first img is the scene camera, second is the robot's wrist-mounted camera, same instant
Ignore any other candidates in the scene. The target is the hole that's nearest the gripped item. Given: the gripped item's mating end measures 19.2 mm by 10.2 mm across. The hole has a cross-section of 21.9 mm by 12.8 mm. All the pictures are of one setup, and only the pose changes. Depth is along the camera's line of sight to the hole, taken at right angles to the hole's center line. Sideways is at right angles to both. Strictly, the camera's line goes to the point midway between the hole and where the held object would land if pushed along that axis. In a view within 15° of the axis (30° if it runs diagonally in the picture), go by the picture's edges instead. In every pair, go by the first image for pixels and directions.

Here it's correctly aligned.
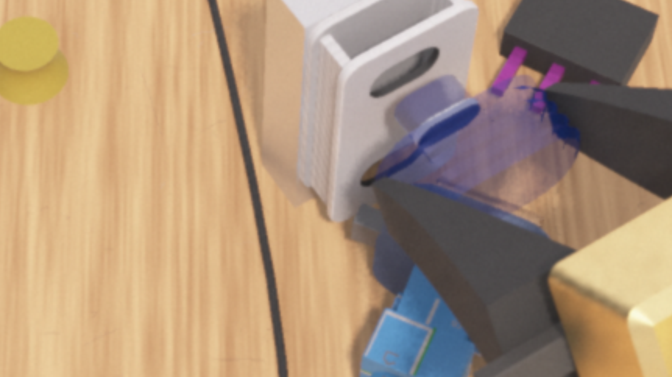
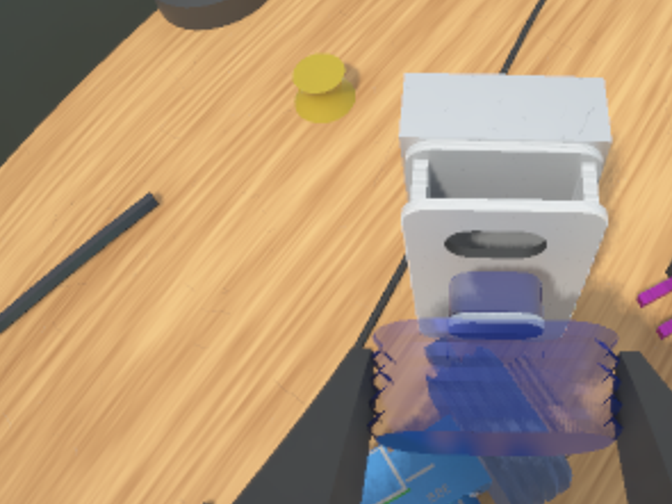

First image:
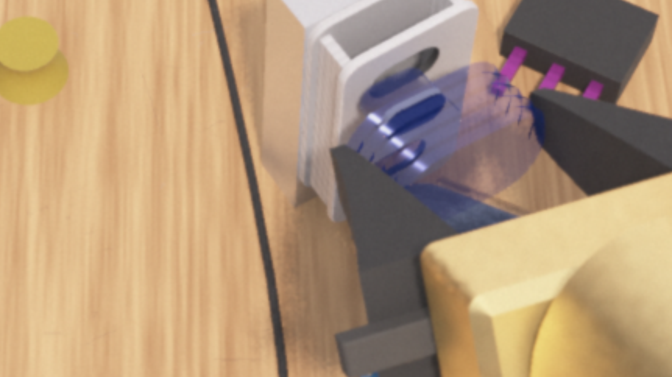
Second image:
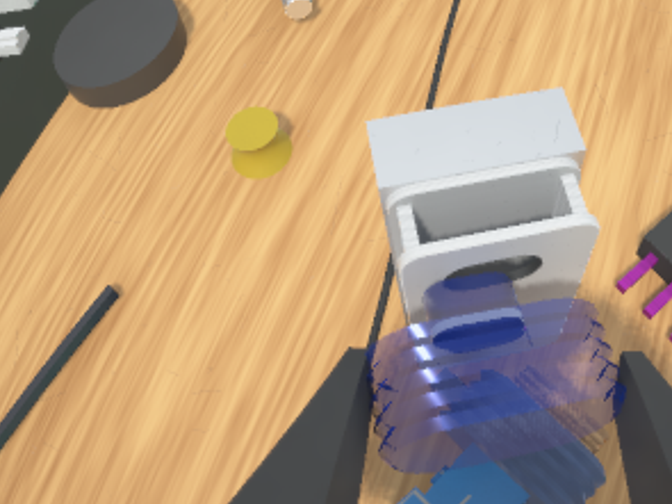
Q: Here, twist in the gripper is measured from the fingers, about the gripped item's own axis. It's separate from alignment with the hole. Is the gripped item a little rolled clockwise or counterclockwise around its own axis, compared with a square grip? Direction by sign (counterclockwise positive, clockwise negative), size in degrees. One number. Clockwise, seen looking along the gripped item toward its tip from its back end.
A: -4
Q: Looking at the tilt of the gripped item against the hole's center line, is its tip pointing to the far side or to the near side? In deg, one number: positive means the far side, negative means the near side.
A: +6
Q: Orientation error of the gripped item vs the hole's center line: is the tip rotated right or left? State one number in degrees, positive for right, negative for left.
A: -4
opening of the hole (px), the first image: (404, 72)
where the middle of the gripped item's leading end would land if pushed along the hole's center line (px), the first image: (384, 83)

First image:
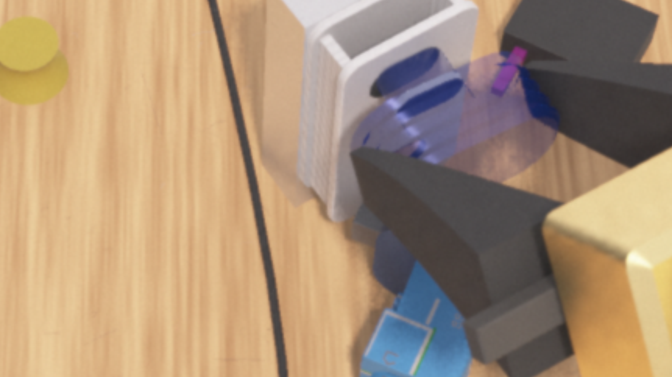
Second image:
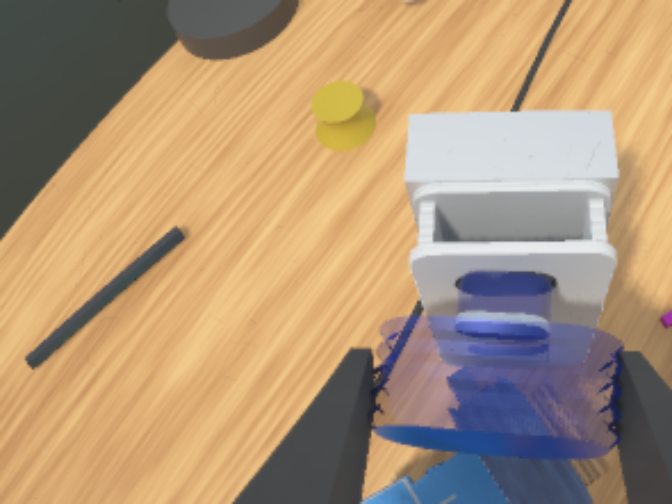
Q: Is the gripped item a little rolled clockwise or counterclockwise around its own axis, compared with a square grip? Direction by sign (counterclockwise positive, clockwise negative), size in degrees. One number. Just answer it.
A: +6
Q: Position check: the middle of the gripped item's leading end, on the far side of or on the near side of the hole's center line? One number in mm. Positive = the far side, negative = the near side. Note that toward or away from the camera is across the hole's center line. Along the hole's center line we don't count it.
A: -3
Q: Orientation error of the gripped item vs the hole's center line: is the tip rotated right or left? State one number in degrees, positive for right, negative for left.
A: +5
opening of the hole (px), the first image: (404, 72)
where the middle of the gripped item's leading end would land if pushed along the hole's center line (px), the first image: (405, 64)

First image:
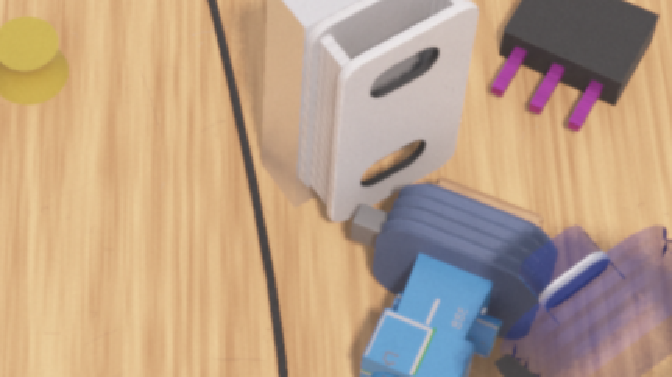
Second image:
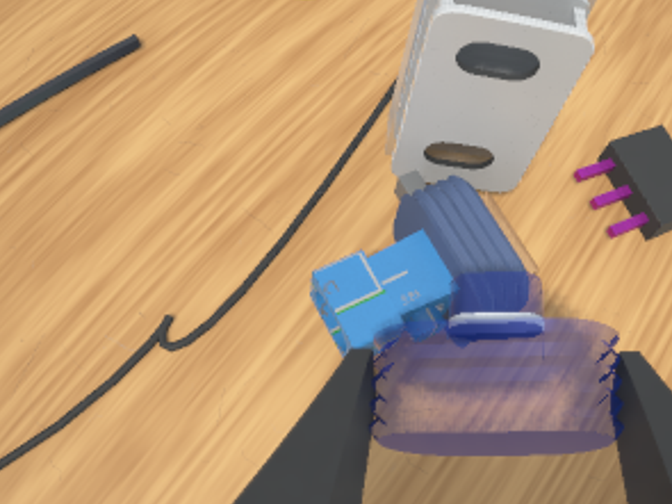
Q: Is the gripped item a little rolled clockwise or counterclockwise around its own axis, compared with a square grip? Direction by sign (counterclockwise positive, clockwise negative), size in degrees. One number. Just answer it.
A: +6
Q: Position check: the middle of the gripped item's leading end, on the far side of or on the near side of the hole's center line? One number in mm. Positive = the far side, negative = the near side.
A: -2
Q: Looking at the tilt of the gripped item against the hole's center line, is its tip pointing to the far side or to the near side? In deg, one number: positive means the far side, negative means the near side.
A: 0
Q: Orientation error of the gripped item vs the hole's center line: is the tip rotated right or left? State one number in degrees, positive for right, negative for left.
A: 0
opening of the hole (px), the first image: (404, 72)
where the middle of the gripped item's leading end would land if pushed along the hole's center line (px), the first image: (401, 71)

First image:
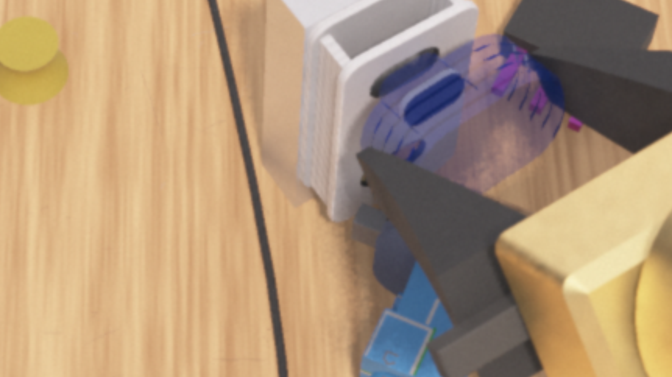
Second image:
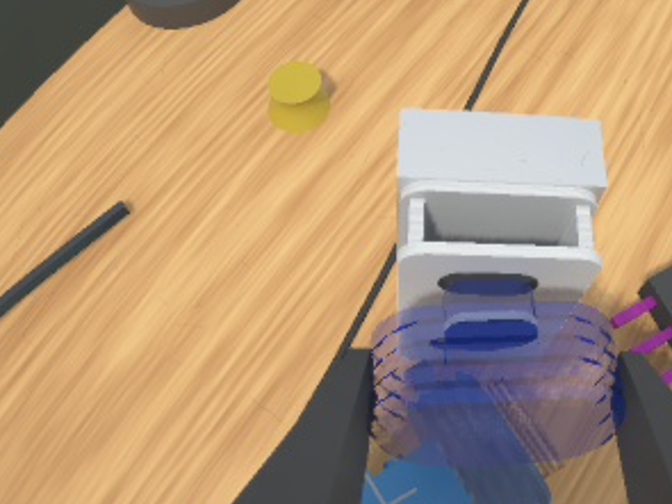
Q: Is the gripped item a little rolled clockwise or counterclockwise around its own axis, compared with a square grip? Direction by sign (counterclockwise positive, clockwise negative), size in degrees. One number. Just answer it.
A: +1
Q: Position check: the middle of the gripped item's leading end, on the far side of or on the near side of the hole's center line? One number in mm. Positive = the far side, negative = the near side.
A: 0
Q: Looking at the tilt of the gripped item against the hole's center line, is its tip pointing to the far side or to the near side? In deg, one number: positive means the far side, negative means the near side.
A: +16
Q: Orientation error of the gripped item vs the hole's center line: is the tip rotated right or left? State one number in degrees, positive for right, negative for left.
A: -8
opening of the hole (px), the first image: (404, 72)
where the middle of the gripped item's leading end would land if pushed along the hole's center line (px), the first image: (404, 73)

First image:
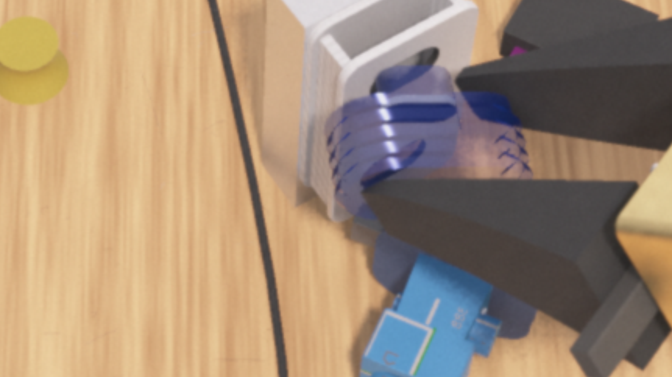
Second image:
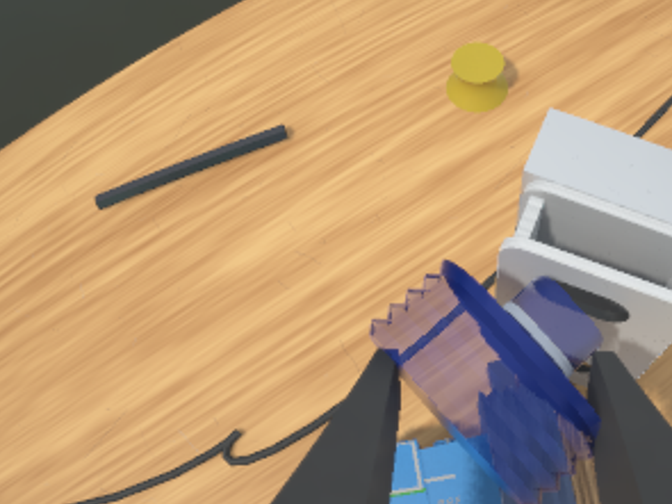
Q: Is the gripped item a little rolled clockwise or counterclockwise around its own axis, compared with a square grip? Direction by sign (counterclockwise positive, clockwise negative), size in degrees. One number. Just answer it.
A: -6
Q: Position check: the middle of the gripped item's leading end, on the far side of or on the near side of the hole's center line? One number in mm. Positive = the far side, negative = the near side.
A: -6
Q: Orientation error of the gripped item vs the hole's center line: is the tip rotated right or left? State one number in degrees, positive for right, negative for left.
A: +25
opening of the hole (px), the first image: (404, 72)
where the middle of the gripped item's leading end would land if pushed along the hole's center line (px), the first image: (401, 62)
